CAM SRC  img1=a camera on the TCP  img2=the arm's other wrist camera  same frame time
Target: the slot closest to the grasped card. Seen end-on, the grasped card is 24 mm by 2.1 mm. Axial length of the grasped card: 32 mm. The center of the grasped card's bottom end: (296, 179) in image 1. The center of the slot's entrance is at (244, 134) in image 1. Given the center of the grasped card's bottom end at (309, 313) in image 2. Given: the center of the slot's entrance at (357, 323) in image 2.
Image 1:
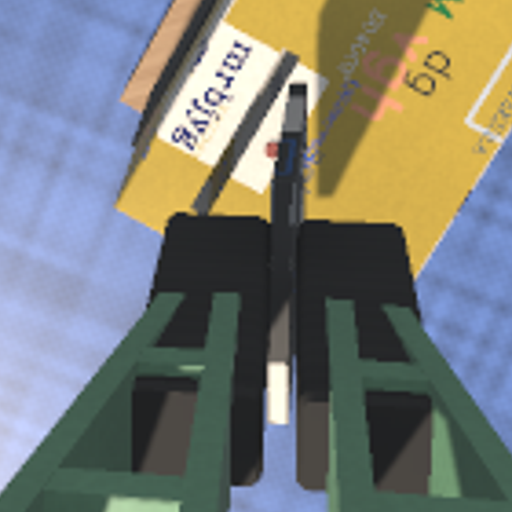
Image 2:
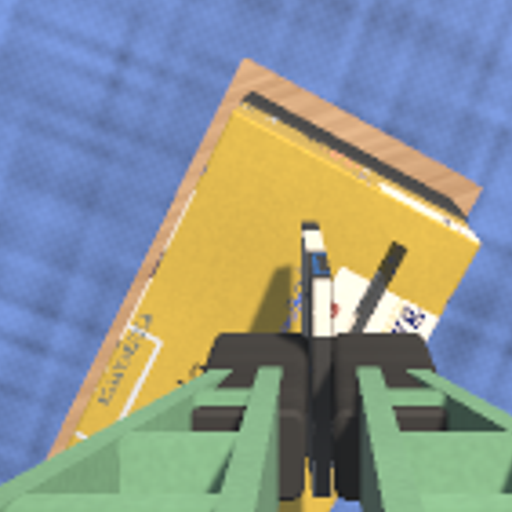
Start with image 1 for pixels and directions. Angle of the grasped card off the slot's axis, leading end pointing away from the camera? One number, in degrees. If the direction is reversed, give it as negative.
1.8

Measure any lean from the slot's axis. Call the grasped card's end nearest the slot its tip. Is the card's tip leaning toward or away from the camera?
It's leaning away from the camera.
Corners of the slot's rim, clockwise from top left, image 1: (283, 47), (300, 57), (206, 217), (189, 208)
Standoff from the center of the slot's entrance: 7 mm

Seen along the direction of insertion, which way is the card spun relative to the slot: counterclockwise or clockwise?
It's spun counterclockwise.
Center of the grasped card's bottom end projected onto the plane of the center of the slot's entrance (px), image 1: (296, 158)

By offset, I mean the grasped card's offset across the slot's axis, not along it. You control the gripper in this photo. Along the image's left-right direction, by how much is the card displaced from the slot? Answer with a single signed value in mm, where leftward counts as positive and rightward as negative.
-7 mm

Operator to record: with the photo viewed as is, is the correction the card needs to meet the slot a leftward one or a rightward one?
Leftward
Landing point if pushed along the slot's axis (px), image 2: (310, 302)

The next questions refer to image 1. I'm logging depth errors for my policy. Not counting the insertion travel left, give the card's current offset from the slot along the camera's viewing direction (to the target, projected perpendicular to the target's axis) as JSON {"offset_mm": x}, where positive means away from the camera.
{"offset_mm": 3}

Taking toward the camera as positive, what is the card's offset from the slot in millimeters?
-3 mm
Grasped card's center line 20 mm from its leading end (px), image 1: (287, 250)
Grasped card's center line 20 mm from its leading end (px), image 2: (316, 357)

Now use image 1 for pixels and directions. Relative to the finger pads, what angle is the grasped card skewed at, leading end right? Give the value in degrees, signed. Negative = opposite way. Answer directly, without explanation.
2.8
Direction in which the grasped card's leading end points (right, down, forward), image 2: [-0.05, -0.30, 0.95]
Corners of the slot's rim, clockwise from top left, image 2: (393, 240), (408, 248), (324, 402), (308, 394)
